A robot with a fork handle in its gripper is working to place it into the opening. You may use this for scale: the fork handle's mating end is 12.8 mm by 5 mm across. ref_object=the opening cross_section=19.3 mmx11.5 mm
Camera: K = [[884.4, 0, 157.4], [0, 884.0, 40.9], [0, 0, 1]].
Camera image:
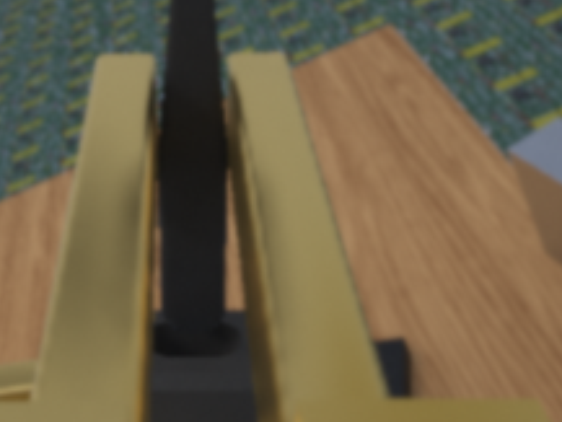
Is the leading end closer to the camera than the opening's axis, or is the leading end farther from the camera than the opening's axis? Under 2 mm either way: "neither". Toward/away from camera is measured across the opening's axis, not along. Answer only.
neither
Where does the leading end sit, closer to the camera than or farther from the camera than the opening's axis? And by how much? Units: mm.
0 mm
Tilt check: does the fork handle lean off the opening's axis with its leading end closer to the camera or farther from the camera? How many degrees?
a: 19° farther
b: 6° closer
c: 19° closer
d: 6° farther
d
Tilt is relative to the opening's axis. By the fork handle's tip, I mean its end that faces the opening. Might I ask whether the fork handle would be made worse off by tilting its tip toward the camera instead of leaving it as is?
No
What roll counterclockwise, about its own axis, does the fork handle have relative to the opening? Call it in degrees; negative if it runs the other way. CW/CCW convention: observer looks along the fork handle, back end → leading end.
0
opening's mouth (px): [193, 338]
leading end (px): [193, 327]
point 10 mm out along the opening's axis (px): [193, 294]
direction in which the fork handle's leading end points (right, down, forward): [0.02, 0.92, 0.38]
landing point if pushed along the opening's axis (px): [193, 337]
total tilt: 6°
